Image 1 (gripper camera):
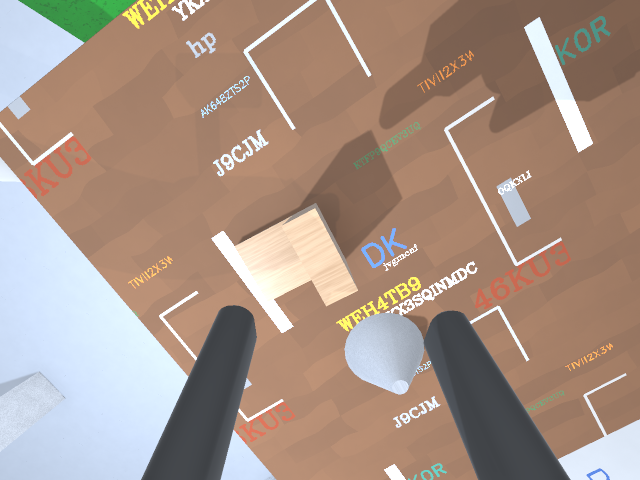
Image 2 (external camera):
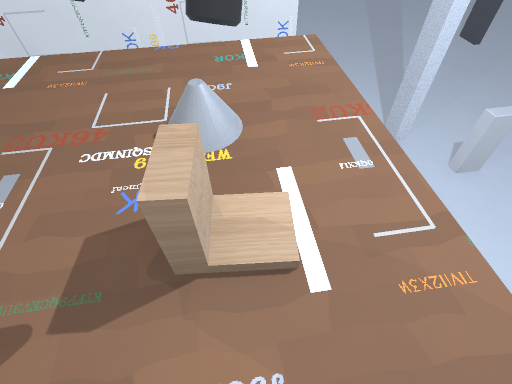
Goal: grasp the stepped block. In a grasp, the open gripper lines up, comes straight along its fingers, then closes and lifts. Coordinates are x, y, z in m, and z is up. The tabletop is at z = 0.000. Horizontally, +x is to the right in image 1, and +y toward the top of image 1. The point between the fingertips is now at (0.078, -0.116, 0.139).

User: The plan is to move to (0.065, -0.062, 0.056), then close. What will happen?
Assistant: It slips out as the fingers close.
